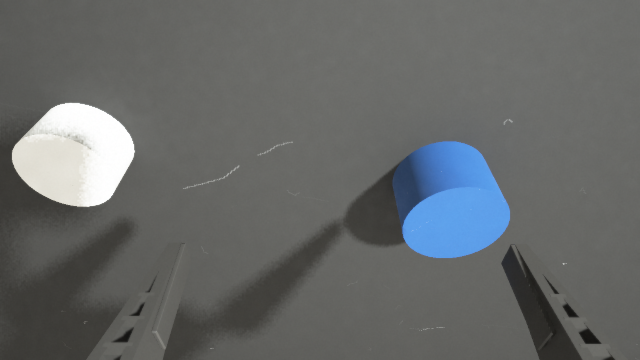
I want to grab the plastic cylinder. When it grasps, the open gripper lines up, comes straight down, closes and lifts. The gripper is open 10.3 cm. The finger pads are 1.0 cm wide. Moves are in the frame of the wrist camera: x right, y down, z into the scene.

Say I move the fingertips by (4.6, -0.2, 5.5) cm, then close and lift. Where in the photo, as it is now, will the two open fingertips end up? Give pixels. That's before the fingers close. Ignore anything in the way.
(328, 226) and (548, 227)

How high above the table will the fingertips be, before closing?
2.8 cm

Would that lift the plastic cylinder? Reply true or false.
true

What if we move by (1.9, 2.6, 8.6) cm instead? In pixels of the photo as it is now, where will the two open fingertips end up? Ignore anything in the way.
(276, 271) and (465, 272)

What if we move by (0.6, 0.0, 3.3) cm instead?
(230, 237) and (481, 238)

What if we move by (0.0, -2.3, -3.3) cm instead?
(143, 179) and (568, 182)

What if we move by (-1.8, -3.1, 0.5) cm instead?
(141, 157) and (446, 159)

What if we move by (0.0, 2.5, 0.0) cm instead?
(189, 329) and (505, 330)

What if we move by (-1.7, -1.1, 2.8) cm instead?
(169, 212) and (430, 213)

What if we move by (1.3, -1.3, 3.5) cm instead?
(249, 204) and (496, 205)
